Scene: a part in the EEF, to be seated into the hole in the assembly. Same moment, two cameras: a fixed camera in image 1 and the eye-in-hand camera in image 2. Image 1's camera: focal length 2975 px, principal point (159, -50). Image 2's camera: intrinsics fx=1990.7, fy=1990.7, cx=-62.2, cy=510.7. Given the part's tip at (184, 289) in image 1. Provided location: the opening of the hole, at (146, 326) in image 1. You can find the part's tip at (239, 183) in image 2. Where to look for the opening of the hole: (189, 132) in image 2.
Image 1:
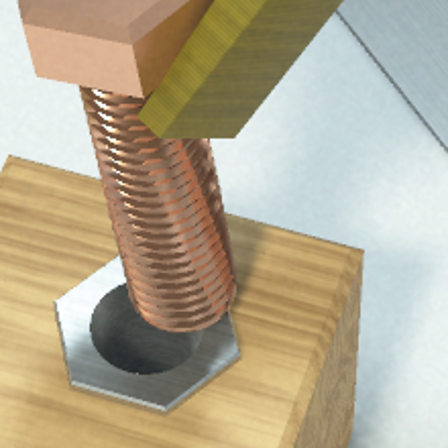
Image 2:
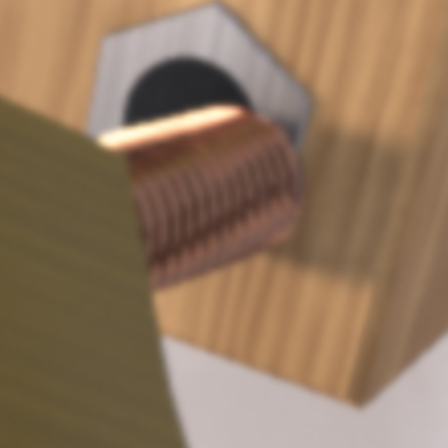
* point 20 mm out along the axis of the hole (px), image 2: (100, 177)
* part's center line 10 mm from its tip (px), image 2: (194, 196)
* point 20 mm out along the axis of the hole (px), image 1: (143, 245)

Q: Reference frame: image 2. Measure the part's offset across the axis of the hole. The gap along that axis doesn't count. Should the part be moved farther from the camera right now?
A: Yes
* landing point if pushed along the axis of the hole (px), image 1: (184, 292)
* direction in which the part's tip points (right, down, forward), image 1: [0.13, 0.63, 0.77]
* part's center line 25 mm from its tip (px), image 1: (162, 191)
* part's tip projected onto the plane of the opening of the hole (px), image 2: (243, 181)

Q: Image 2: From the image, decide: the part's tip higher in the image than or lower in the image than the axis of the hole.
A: lower

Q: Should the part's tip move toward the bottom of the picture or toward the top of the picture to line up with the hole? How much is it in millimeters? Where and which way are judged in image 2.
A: 7.3 mm up
